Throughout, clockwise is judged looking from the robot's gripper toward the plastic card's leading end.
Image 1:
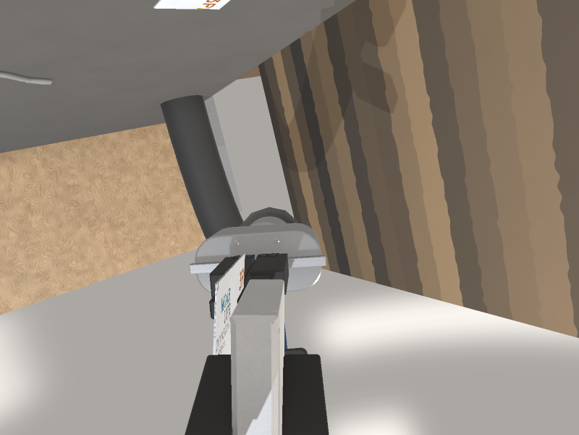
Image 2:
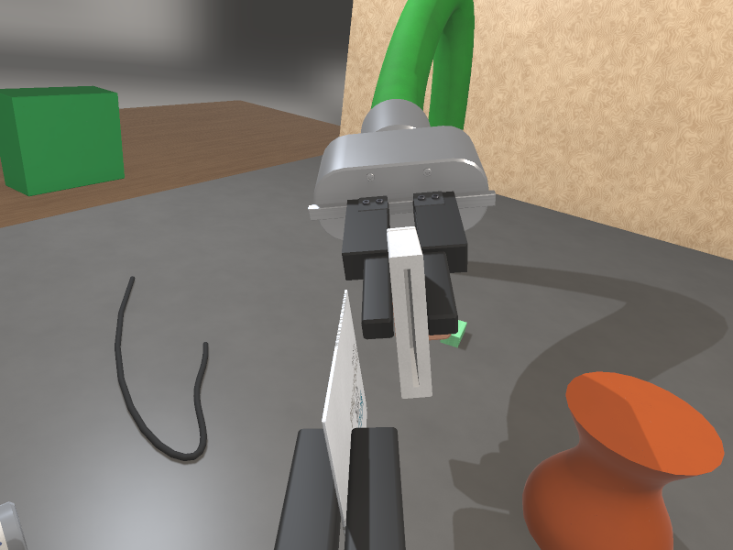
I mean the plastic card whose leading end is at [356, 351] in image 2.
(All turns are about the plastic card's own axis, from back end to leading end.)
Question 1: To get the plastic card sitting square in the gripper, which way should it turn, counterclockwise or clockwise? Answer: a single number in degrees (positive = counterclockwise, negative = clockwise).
-6.4
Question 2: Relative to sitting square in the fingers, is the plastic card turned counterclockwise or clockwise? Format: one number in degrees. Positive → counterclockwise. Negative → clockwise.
6.4
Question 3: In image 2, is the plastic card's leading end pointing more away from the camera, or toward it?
away
